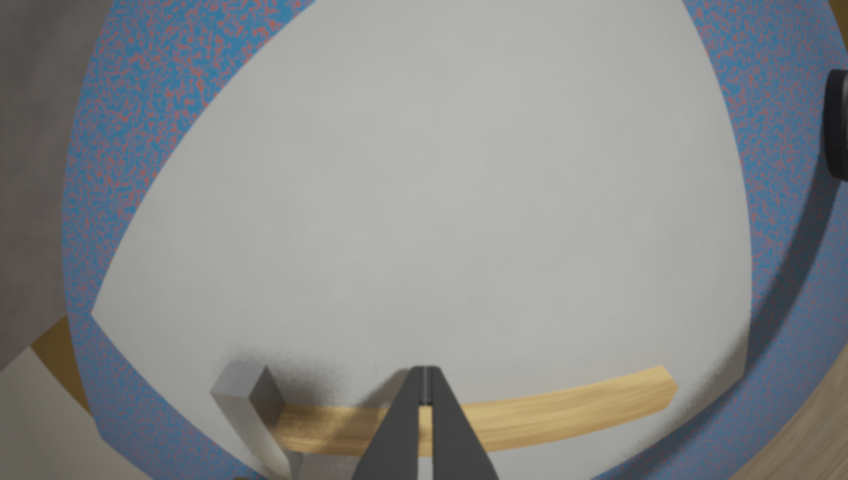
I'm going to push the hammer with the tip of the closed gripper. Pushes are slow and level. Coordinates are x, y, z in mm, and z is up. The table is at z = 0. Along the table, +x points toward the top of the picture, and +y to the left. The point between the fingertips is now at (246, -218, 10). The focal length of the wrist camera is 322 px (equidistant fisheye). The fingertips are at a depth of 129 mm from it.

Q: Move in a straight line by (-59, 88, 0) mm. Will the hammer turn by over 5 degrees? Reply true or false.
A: false
